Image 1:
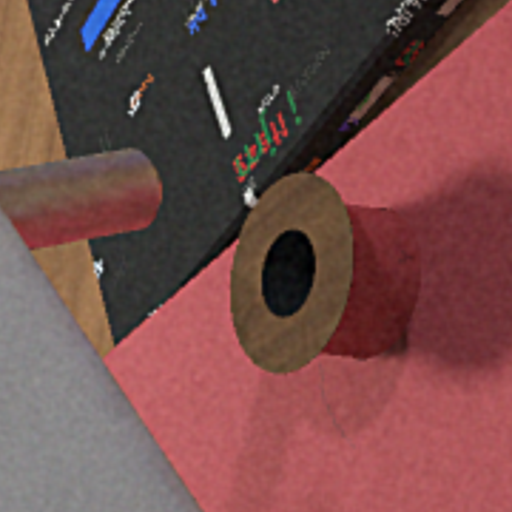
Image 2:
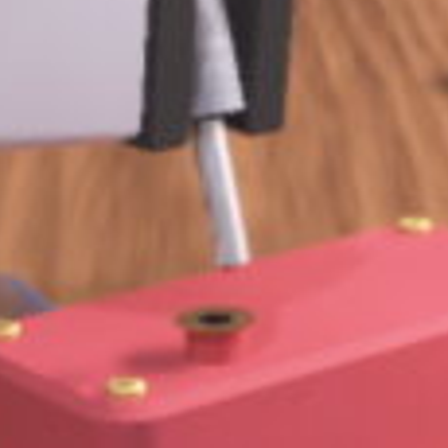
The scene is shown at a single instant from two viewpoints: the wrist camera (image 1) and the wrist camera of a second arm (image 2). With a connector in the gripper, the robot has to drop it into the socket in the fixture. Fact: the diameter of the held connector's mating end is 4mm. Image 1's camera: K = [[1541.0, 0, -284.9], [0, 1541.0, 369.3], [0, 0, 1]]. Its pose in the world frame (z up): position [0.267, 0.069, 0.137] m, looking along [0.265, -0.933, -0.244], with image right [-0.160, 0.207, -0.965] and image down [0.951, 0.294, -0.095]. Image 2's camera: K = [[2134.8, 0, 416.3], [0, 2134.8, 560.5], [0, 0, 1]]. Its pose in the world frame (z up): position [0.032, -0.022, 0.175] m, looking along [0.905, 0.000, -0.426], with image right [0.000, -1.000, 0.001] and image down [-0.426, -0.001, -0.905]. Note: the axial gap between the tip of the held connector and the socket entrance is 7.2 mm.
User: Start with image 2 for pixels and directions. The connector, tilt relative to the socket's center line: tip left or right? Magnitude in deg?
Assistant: 9° right

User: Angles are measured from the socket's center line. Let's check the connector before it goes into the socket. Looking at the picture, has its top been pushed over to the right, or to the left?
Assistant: Left

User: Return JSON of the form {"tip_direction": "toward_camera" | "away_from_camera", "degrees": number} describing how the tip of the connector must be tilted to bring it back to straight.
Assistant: {"tip_direction": "away_from_camera", "degrees": 15}

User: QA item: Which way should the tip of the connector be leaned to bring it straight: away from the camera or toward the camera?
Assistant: The tip should be leaned 15° away from the camera.

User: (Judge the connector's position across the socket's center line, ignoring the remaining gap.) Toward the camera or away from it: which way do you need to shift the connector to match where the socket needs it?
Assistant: Away

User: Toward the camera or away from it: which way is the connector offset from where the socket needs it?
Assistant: Toward
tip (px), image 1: [144, 187]
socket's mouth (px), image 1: [288, 273]
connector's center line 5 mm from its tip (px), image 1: [58, 202]
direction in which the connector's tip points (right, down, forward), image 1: [0.92, -0.19, 0.33]
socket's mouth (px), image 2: [215, 319]
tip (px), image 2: [233, 269]
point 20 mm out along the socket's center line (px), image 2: [208, 156]
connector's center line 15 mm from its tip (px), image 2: [209, 142]
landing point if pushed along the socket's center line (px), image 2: [236, 327]
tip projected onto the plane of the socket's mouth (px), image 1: [272, 204]

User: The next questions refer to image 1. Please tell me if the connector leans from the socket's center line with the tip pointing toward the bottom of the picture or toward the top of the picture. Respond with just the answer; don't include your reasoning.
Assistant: up
